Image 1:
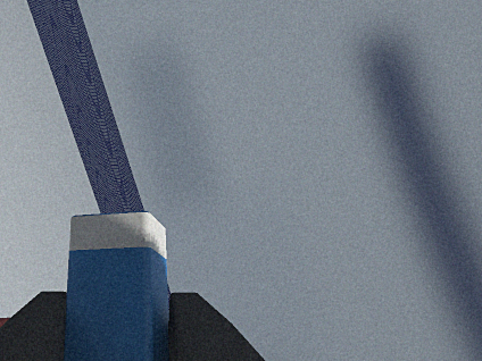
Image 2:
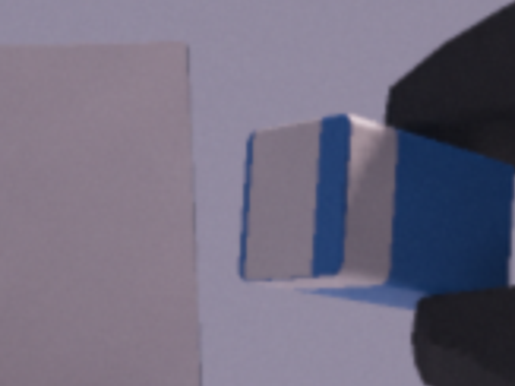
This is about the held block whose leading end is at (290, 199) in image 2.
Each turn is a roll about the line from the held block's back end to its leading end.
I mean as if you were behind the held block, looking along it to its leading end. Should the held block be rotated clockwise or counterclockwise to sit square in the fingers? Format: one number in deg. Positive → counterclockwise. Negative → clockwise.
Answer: -17.0
